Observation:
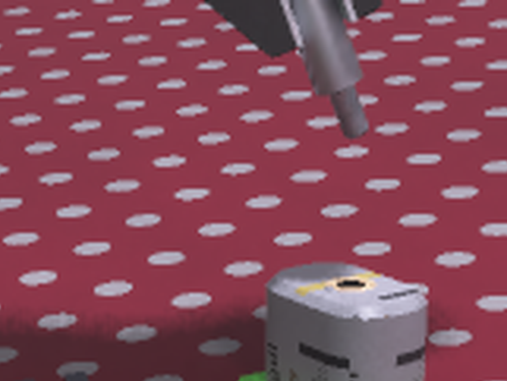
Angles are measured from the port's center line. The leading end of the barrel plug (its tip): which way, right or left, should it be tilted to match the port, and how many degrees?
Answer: Left, 21°
